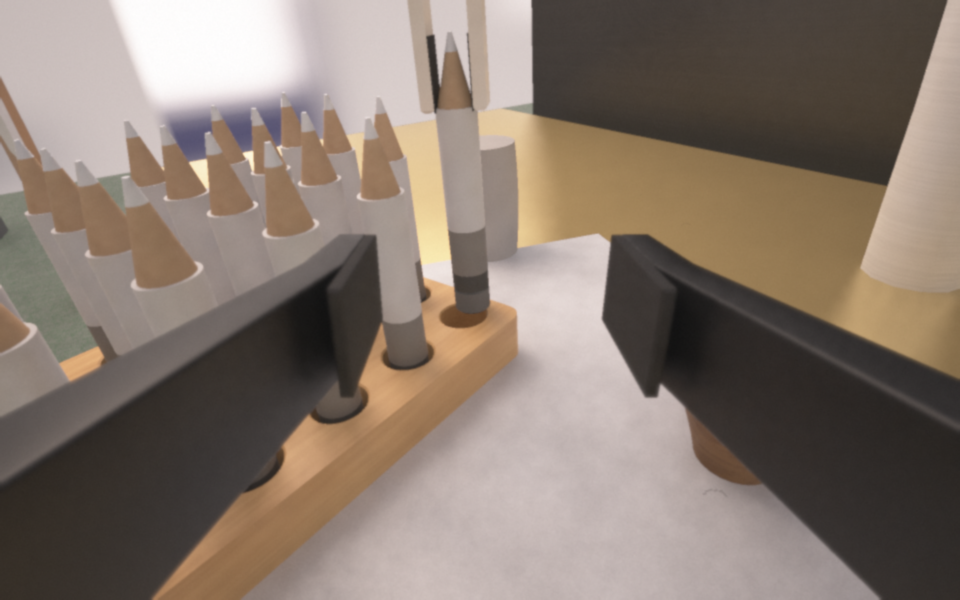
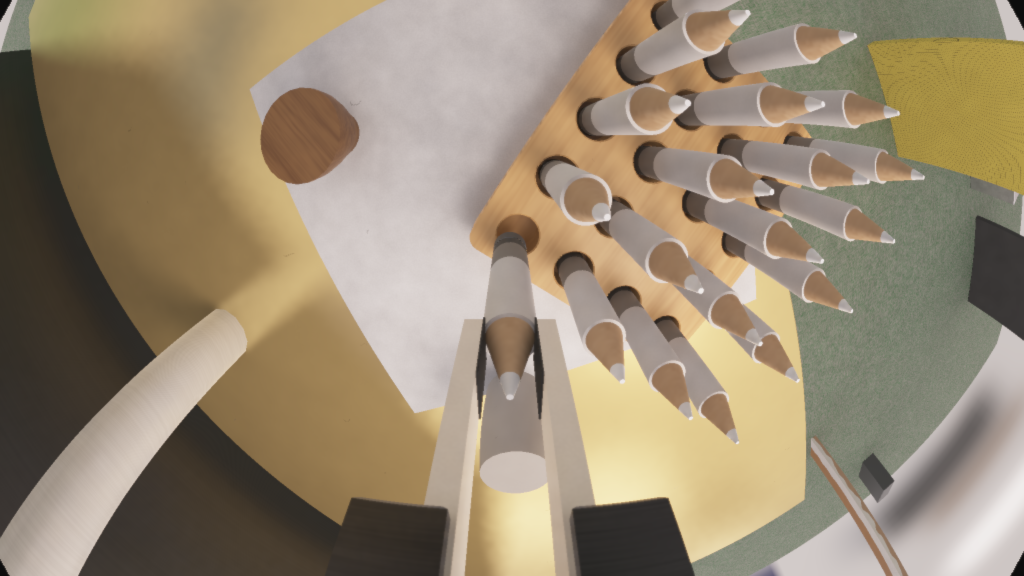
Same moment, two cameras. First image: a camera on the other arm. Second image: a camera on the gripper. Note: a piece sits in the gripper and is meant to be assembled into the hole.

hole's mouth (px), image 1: (463, 314)
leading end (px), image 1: (473, 305)
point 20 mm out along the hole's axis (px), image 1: (459, 280)
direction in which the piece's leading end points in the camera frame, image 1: [0.08, 0.87, 0.49]
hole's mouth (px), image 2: (517, 235)
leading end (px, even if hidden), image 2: (509, 246)
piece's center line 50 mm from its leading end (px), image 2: (509, 280)
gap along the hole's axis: 0.16 cm
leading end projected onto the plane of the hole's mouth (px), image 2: (509, 246)
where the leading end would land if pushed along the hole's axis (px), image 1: (473, 308)
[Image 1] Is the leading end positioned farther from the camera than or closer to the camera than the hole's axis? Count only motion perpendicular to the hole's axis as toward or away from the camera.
farther
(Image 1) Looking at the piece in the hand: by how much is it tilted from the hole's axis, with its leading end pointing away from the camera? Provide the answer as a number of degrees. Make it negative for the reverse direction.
0
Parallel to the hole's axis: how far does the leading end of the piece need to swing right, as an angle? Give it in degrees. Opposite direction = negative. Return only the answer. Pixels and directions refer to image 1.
0
